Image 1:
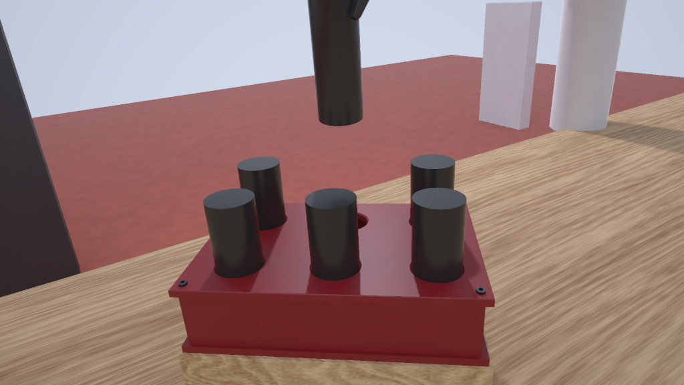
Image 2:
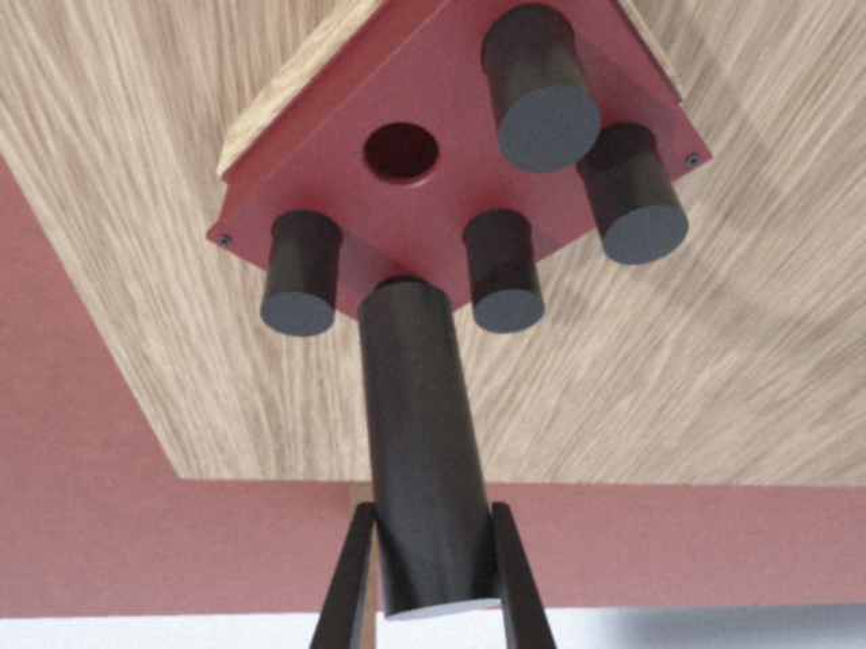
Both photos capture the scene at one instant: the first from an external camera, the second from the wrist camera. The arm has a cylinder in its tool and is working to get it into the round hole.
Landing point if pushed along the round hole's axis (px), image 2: [401, 156]
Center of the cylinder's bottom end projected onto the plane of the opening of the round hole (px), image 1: [346, 220]
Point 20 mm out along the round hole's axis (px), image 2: [402, 196]
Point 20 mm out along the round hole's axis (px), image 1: [345, 191]
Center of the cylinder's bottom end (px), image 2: [404, 310]
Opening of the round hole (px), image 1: [346, 221]
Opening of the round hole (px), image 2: [401, 157]
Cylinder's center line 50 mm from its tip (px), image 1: [334, 26]

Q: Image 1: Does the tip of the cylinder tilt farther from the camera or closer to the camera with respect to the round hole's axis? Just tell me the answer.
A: Farther
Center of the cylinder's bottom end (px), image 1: [340, 117]
